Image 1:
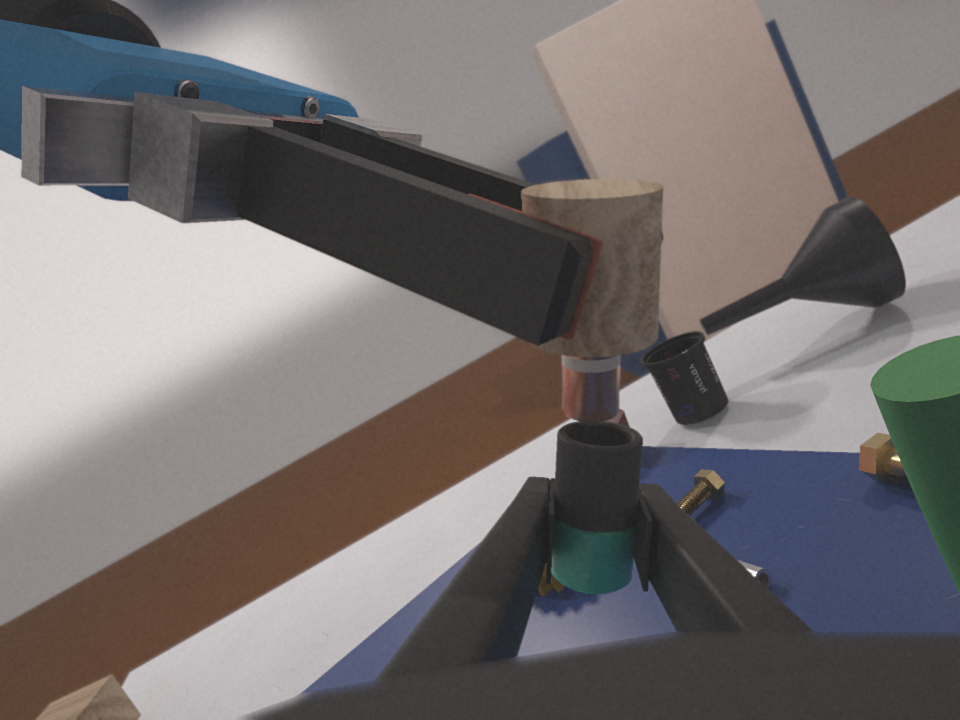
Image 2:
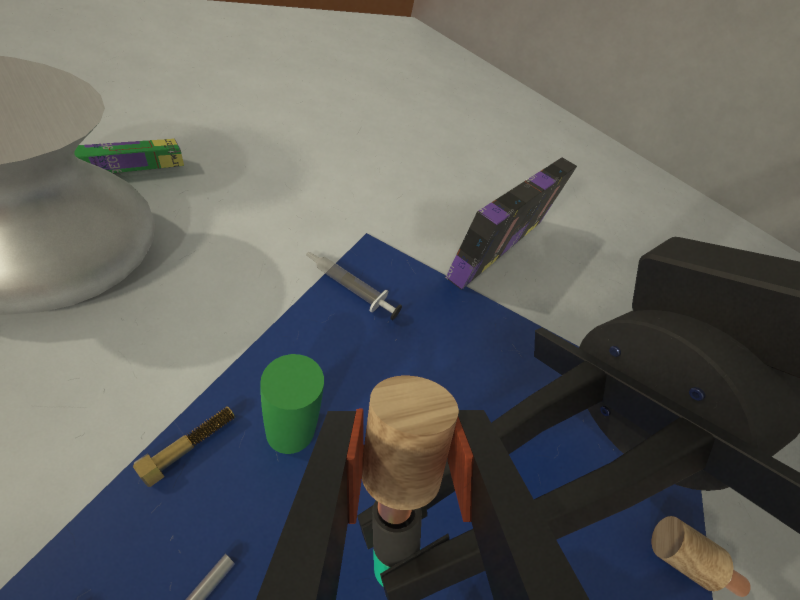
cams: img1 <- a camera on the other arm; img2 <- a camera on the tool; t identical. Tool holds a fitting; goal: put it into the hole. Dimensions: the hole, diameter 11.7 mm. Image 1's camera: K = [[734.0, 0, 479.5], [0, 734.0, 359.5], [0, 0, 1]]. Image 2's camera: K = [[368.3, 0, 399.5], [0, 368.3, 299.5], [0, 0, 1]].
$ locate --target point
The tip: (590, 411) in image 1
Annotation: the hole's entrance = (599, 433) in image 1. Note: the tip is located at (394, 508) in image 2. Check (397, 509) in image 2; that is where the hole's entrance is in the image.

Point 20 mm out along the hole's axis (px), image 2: (397, 461)

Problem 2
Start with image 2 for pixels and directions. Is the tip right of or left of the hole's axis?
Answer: Left
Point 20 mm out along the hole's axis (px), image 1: (606, 325)
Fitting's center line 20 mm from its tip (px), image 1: (591, 305)
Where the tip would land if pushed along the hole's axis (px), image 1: (589, 429)

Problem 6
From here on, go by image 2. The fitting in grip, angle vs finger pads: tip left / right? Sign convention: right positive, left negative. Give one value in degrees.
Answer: -7
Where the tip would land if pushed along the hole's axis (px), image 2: (394, 516)
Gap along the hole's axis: 3.6 mm
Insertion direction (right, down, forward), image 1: [-0.02, 0.97, 0.25]

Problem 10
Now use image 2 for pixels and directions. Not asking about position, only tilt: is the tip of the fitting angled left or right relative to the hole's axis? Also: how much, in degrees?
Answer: 7 deg left

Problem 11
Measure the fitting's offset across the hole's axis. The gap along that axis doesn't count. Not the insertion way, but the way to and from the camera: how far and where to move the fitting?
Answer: 2.3 mm farther from the camera

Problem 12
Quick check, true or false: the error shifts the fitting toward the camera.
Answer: True
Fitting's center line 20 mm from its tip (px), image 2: (403, 459)

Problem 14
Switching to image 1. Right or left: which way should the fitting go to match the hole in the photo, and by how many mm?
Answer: Right, 1.9 mm

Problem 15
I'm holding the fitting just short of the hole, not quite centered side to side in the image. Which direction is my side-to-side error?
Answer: Leftward.
